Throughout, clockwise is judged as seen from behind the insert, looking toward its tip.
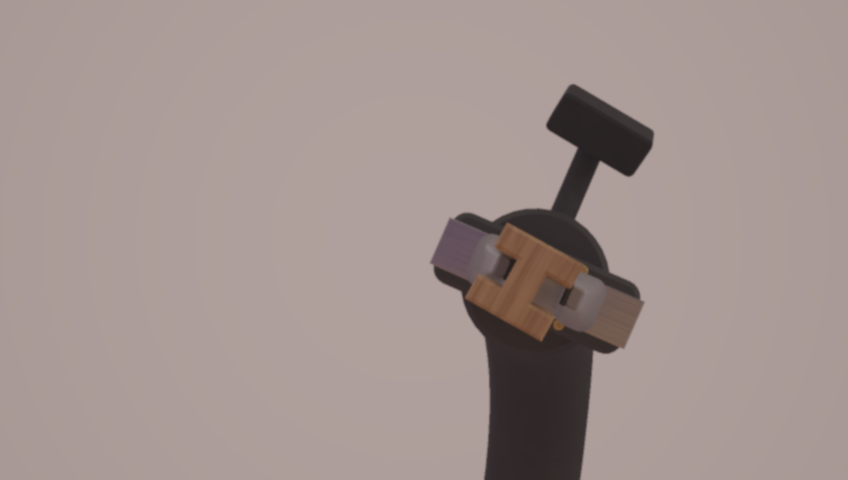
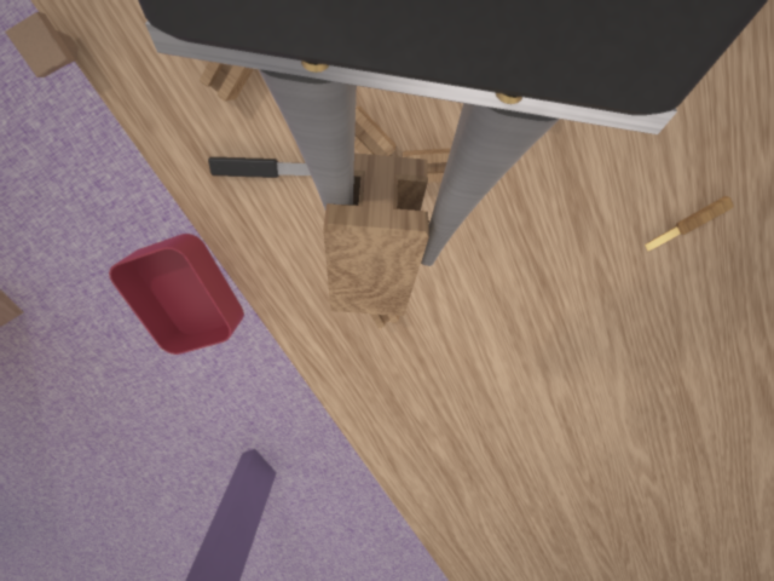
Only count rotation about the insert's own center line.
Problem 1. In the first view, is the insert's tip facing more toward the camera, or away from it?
Toward
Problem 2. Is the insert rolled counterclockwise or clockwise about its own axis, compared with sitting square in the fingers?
Counterclockwise
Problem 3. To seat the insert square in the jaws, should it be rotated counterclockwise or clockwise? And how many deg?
Clockwise, 5 degrees
